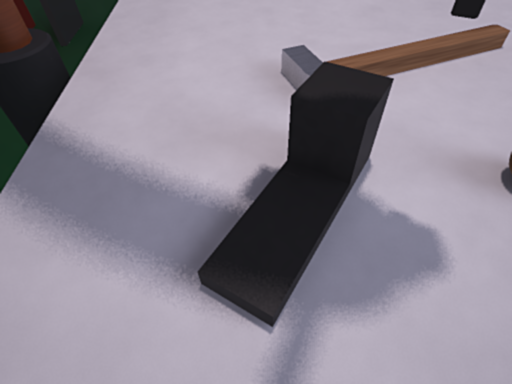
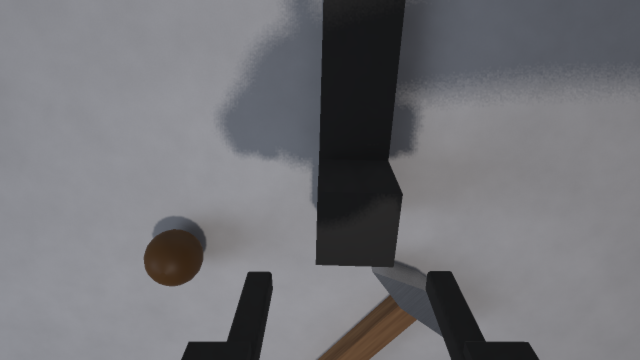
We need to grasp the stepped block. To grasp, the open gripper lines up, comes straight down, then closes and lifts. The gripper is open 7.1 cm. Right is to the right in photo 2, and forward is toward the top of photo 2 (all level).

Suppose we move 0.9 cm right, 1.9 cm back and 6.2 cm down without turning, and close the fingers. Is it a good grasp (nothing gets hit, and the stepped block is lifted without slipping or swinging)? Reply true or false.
true
